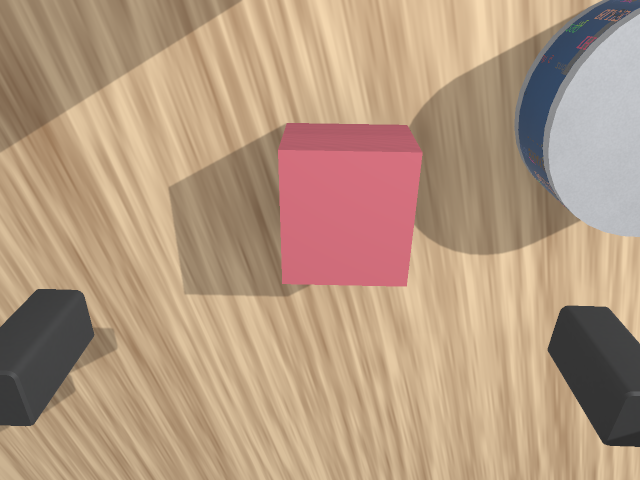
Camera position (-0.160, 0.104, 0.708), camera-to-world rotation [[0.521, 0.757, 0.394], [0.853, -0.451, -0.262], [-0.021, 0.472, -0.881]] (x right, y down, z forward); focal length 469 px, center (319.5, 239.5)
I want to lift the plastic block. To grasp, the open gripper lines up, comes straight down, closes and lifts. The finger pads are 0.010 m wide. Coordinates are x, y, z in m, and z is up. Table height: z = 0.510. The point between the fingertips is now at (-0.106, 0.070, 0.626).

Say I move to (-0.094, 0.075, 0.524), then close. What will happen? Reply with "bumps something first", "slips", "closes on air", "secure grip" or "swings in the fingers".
secure grip

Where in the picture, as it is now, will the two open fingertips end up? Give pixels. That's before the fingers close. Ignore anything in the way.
(230, 178) and (472, 186)

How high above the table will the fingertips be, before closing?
0.014 m

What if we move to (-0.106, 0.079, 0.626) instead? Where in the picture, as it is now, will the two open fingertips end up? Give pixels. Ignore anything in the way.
(120, 296) and (593, 311)

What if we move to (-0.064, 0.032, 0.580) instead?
(153, 360) and (433, 369)
